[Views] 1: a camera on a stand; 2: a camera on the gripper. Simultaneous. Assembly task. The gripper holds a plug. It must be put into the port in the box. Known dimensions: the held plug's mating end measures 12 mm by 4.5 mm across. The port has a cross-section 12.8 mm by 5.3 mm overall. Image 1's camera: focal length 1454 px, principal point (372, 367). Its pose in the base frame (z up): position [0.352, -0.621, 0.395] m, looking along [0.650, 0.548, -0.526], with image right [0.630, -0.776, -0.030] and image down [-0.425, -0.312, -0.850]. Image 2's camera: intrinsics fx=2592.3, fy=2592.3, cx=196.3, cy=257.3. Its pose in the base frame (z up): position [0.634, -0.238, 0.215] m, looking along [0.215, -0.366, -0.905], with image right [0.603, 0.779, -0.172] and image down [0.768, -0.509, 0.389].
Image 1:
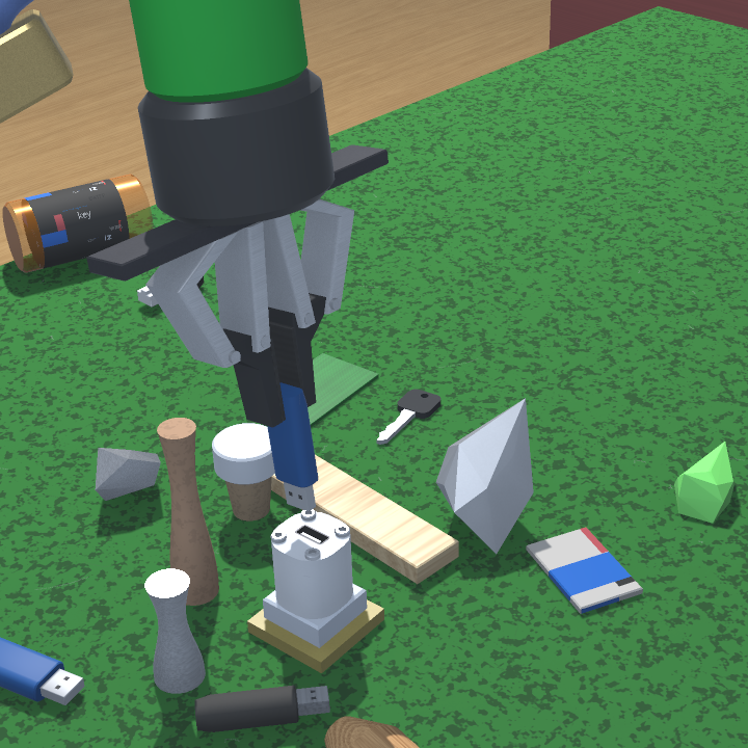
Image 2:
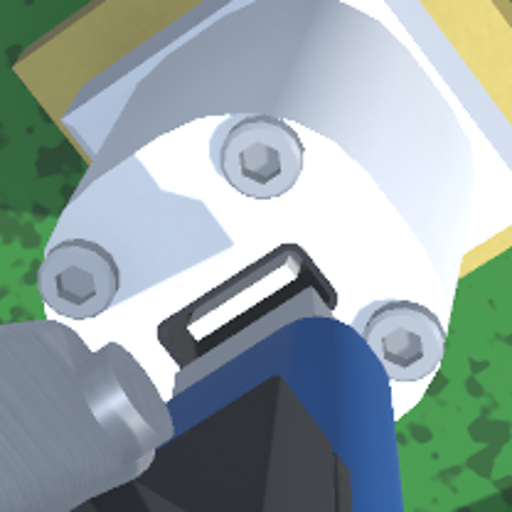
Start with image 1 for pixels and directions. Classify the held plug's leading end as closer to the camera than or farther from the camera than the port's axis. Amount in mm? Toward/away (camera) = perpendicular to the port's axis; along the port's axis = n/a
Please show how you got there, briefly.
Image 1: tip at (301, 505), port at (312, 534)
Image 2: tip at (259, 353), port at (246, 316)
Let g be the gap along the axis, d the offset away from image 1's camera, and s the offset to the right in image 1
s ≈ -3.5 mm
In image 1 it looks 11.6 mm out along the axis: 0.79 g + 0.62 d = 11.6
In image 2 it looks 1.8 mm across the axis (right is positive): 0.99 d + 0.17 s = 1.8
Solving: g = 12.8 mm, d = 2.4 mm
=> farther, 2.4 mm
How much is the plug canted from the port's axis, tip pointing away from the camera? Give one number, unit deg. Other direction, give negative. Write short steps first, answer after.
If it were straight, the plug would be seen about 53° from end-on
It's seen about 61° from end-on
Its tail end leans 61 - 53 = 8° farther from the camera, so its tip points closer to the camera
=> -8
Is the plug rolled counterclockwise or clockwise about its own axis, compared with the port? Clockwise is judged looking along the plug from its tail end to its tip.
clockwise
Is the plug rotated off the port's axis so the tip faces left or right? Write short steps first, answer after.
Tip at (301, 505)
50 mm back along its center line: (283, 390)
If it were straight, that would be at (294, 398)
The difference has a component of 10.6 px left
At about 2.67 px/mm, that's 10.6 / 2.67 = 4.0 mm
Its tail end leans asin(4.0 / 50) = 5° that way, so its tip points right
=> right
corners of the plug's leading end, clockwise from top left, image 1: (286, 504), (294, 499), (316, 507), (308, 512)
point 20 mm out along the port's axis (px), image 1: (309, 493)
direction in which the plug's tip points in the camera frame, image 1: [0.12, 0.90, 0.41]
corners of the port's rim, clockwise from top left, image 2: (160, 331), (292, 246), (333, 300), (201, 383)
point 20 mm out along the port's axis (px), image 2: (201, 434)
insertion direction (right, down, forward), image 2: [0.17, -0.39, 0.91]
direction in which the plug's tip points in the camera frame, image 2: [0.03, -0.34, 0.94]
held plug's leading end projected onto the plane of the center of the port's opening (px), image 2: (285, 281)
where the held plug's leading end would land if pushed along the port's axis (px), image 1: (303, 531)
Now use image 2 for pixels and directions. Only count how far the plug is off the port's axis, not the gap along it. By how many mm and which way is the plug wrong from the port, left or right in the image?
1.8 mm right
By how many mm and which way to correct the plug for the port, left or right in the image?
1.8 mm left
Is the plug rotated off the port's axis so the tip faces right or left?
left
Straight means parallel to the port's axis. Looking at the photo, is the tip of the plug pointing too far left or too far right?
It's pointing too far left.
